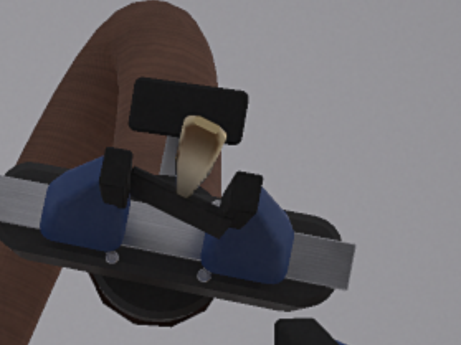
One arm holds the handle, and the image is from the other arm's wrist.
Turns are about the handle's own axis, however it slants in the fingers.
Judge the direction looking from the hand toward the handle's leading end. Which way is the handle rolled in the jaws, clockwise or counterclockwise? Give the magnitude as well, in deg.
counterclockwise, 15.5 degrees
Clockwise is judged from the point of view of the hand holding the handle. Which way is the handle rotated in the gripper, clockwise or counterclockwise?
counterclockwise
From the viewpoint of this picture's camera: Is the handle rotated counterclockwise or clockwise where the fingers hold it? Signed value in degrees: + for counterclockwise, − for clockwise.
-15.5
